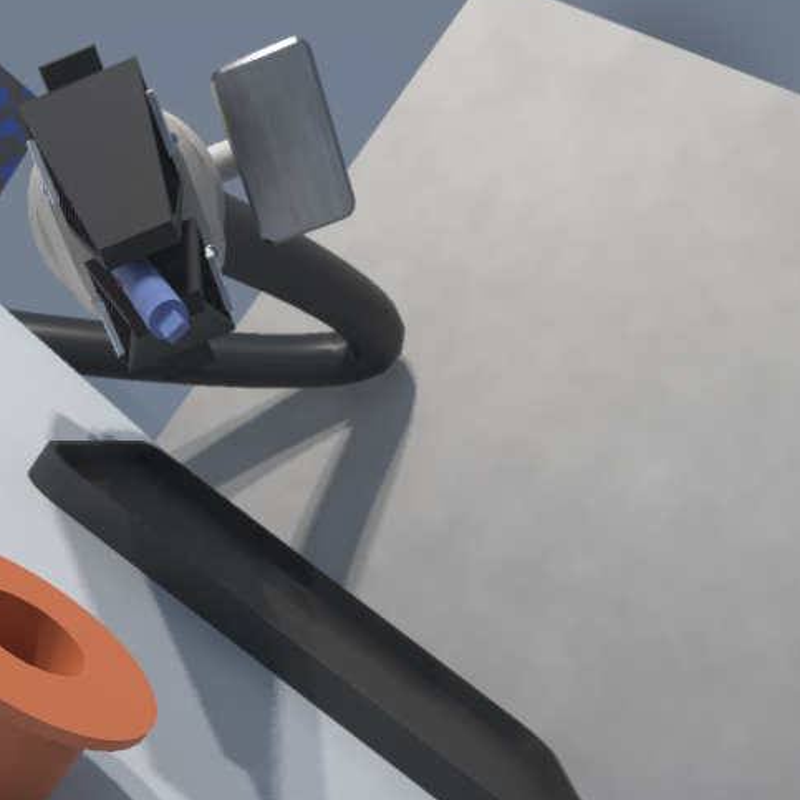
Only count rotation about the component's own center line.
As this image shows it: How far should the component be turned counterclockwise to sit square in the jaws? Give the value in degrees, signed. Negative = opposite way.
-23
